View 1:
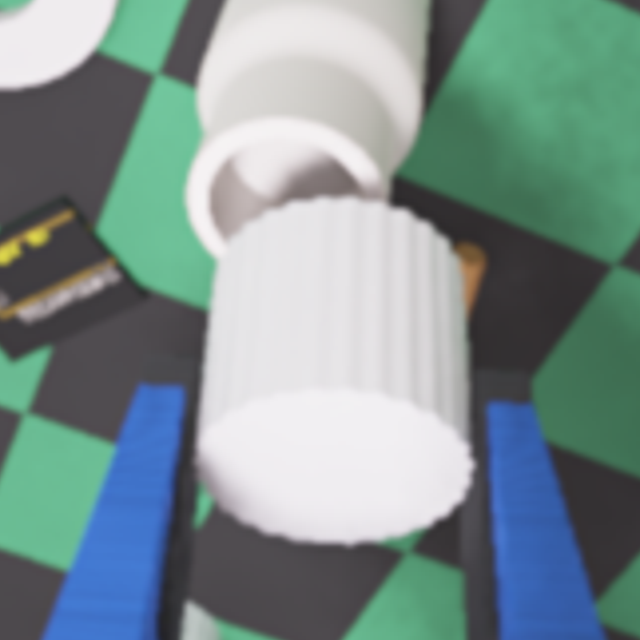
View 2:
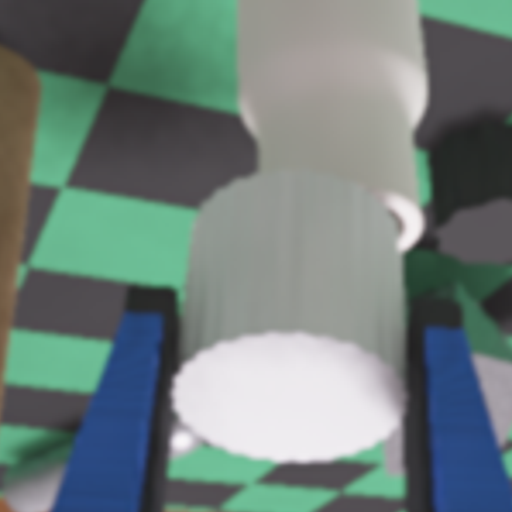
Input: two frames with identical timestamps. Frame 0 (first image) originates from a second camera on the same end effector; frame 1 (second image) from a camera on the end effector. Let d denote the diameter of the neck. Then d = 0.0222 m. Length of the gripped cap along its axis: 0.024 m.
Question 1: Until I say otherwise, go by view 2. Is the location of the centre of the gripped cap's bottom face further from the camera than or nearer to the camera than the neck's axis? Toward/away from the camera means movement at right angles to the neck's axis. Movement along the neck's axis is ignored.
nearer
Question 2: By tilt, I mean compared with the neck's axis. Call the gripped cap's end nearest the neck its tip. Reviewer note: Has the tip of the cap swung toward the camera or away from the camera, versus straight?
The tip has swung 12° away from the camera.
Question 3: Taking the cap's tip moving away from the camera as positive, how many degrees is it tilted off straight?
12°
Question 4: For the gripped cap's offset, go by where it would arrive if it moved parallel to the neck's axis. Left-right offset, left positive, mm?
6.1 mm
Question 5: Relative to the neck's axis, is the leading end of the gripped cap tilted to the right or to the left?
right
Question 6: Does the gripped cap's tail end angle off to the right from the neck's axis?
no
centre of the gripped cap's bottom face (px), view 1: (339, 284)
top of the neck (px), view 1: (286, 208)
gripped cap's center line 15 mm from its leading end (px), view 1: (335, 395)
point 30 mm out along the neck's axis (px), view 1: (247, 389)
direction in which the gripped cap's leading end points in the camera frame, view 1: [0.03, -0.74, 0.67]
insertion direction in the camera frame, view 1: [0.09, -0.59, 0.80]
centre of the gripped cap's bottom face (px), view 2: (295, 241)
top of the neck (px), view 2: (340, 232)
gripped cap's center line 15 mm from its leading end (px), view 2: (292, 336)
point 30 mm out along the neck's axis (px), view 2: (354, 444)
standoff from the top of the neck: 4.8 mm
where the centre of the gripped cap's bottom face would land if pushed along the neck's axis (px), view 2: (294, 209)
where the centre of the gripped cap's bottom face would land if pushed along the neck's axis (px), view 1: (343, 259)
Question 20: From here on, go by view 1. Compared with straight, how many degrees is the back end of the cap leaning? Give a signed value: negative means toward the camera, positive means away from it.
+11°
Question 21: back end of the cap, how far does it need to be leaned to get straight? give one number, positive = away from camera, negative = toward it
-11°
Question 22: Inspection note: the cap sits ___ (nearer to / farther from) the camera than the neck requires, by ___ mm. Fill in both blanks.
Farther from, 5.5 mm
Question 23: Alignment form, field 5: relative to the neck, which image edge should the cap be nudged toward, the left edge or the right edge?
Left edge
